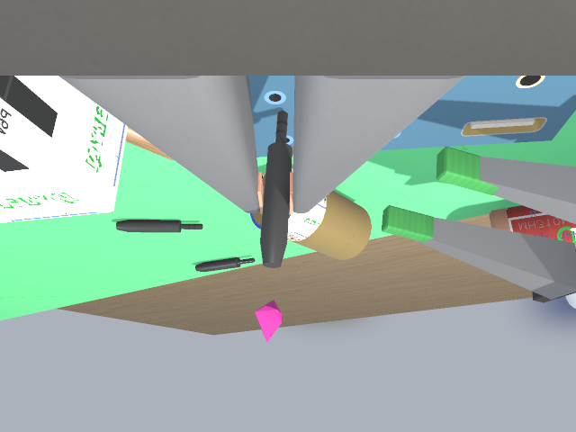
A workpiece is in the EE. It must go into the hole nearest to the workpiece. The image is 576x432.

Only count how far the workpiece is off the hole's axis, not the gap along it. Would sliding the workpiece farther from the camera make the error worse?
Yes

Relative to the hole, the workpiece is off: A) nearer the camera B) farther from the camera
B

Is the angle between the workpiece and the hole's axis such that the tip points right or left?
Right

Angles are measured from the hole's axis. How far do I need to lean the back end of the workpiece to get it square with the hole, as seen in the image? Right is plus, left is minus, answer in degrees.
3.1°

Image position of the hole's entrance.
[275, 97]

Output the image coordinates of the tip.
[282, 113]

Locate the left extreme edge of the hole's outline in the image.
[268, 97]

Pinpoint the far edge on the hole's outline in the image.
[275, 101]

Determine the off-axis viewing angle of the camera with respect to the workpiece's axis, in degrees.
54.1°

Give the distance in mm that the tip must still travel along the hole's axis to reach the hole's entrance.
1.3 mm

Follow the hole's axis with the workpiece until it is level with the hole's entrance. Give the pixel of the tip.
[282, 109]

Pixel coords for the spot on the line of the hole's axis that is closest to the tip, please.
[275, 100]
